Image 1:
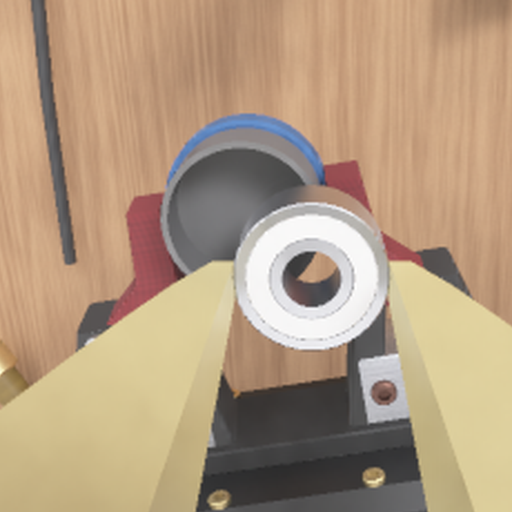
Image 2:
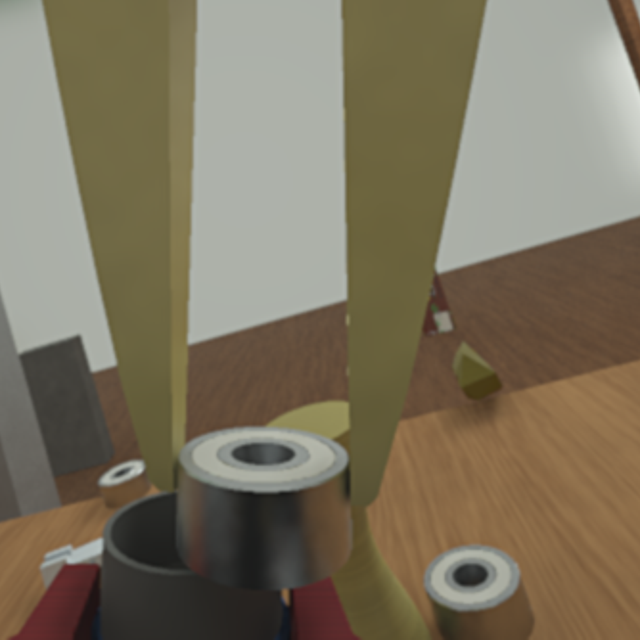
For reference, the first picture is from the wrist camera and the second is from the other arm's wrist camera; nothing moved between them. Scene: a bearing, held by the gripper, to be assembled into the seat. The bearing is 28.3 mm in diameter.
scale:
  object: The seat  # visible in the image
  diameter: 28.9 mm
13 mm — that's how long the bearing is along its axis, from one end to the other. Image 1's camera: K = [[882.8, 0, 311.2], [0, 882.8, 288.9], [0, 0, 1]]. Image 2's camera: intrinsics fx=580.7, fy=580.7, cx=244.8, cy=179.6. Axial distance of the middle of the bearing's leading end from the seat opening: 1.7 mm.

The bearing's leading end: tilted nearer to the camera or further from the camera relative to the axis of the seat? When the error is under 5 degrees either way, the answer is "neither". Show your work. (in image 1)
If it were straight, the bearing would be seen about 18° from end-on
It's seen about 18° from end-on
Its back end leans 18 - 18 = 0°
Answer: neither
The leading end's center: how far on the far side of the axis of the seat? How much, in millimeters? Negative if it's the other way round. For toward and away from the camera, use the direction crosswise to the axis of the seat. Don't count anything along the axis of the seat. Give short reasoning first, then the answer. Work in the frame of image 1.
Image 1: leading end at [311, 256], seat at [241, 222]
Image 2: leading end at [263, 539], seat at [193, 524]
Let g be the gap along the axis, d the offset away from image 1's camera, and s the offset to the right in image 1
s ≈ 14.2 mm
In image 1 it looks 2.8 mm out along the axis: 0.28 g + 0.95 d - 0.14 s = 2.8
In image 2 it looks -2.4 mm out along the axis: 0.91 g - 0.38 d - 0.16 s = -2.4
Solving: g = 1.7 mm, d = 4.5 mm
Answer: 4.5
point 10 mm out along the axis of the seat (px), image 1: [237, 237]
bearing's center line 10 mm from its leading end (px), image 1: [311, 273]
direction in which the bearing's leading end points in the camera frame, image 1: [0.00, -0.35, 0.94]
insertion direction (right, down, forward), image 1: [0.00, -0.35, 0.94]
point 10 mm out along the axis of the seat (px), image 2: [193, 466]
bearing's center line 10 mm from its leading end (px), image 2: [263, 474]
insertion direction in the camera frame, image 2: [0.00, 0.99, -0.11]
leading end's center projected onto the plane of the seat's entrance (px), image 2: [263, 550]
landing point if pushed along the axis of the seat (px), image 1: [311, 253]
